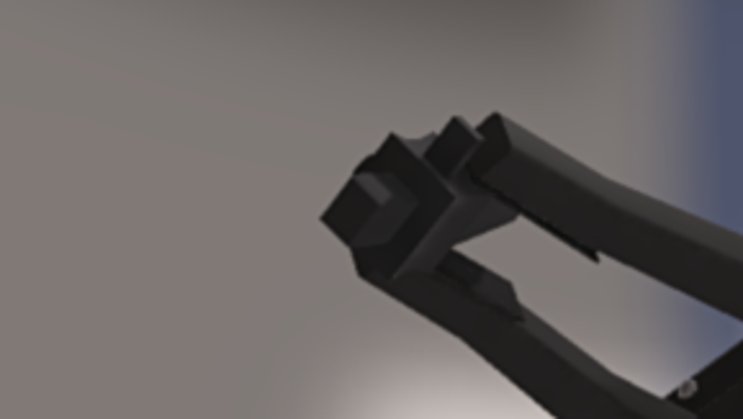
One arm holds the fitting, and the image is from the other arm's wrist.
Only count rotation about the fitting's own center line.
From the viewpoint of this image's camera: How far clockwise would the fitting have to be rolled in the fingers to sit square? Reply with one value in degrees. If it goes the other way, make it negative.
+10
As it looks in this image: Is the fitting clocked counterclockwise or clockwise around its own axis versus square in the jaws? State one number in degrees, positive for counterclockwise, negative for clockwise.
+10
